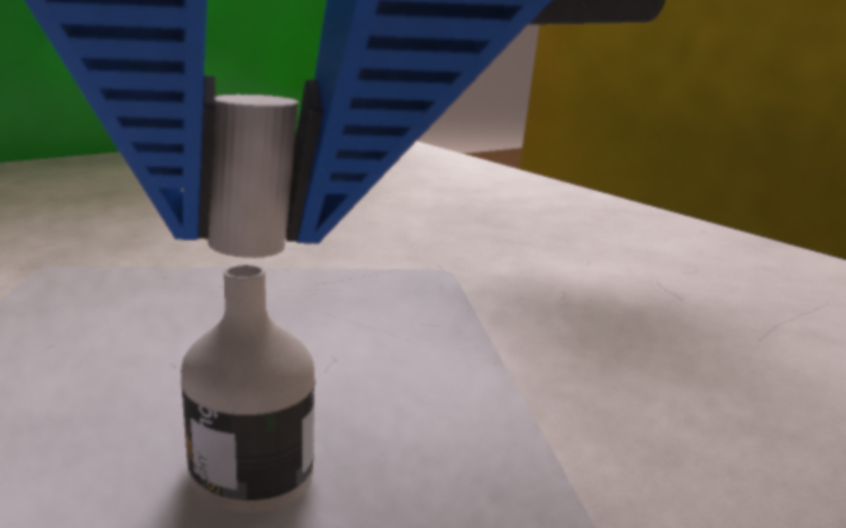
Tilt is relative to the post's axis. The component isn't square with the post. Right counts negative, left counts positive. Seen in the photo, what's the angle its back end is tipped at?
-5°
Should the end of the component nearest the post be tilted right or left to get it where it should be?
right
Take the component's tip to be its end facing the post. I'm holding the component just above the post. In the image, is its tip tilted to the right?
No
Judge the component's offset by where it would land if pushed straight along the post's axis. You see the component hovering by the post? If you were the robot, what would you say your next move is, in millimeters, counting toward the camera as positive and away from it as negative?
-7 mm
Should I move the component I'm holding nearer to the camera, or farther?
I should move it farther.
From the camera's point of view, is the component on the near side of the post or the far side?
The near side.
